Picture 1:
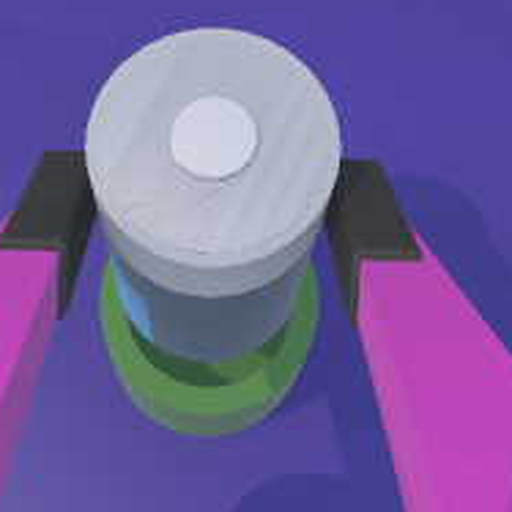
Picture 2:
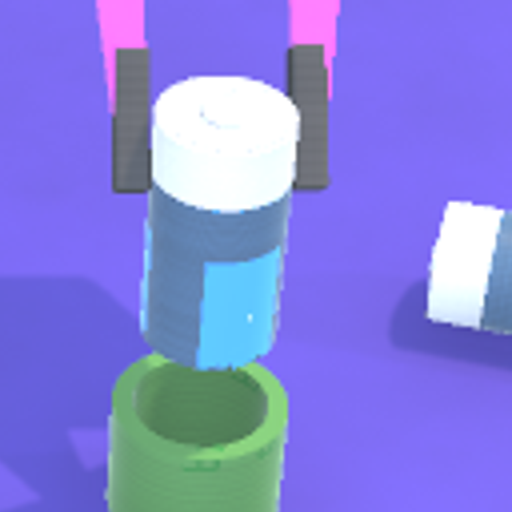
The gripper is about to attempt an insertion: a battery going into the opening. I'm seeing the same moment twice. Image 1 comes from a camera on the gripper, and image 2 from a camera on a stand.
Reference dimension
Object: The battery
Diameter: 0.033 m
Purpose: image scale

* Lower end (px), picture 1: (208,267)
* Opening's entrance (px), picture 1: (209,297)
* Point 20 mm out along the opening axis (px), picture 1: (211,270)
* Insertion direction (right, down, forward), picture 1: [-0.04, 0.49, 0.87]
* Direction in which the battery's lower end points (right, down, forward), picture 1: [-0.04, 0.49, 0.87]
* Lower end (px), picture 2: (208,328)
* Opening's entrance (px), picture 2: (200,401)
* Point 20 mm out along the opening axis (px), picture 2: (205,337)
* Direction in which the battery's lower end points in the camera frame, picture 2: [-0.04, 0.77, 0.63]
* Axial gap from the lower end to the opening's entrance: 22.7 mm
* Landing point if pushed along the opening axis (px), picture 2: (202,401)
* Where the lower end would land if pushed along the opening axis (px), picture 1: (207,298)
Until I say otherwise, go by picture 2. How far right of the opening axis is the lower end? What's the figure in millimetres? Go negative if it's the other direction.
0.4
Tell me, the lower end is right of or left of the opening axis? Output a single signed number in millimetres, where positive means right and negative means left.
0.4
